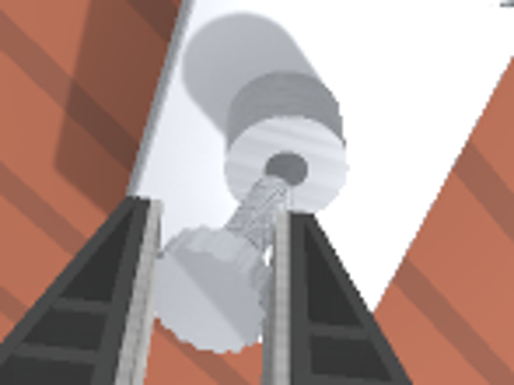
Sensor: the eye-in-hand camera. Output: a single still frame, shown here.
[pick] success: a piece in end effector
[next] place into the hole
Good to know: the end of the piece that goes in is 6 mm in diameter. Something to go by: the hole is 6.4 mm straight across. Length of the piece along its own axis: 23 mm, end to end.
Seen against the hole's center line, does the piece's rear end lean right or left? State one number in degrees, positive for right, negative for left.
-20.5

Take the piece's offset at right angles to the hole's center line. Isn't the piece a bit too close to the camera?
Yes

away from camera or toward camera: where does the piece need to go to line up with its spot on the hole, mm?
away from camera, 8 mm
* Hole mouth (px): (286, 170)
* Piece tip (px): (274, 195)
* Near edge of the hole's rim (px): (285, 152)

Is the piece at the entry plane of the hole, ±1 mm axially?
No
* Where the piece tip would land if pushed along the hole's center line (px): (272, 124)
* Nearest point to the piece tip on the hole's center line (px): (290, 243)
